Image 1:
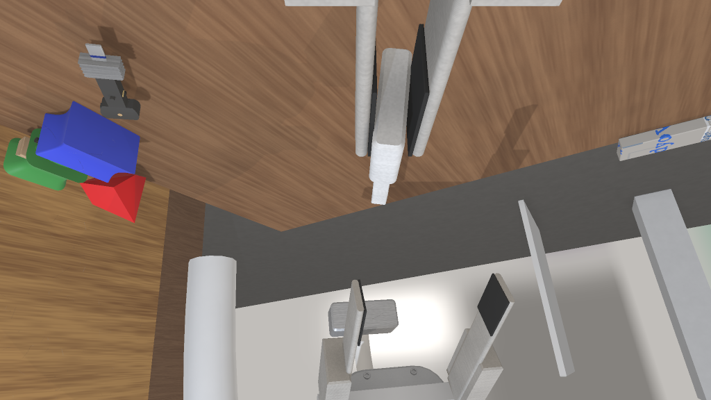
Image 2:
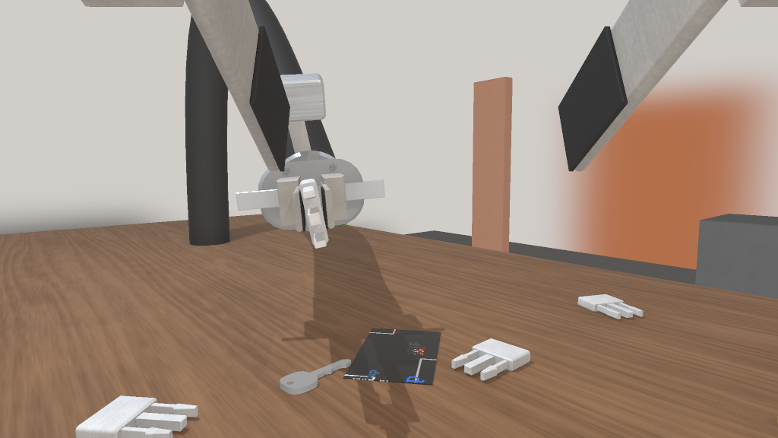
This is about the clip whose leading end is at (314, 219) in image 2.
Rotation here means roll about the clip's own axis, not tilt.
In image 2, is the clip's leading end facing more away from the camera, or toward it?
Toward
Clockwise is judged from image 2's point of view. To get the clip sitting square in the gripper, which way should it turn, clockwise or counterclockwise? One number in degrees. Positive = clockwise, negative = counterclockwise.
7
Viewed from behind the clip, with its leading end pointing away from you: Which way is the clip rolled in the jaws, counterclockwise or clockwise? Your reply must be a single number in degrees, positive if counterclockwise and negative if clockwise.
-7
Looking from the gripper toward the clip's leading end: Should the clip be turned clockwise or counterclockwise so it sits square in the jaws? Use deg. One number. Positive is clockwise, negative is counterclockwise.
-7
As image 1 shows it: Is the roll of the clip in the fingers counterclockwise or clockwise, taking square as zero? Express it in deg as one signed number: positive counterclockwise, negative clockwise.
-7
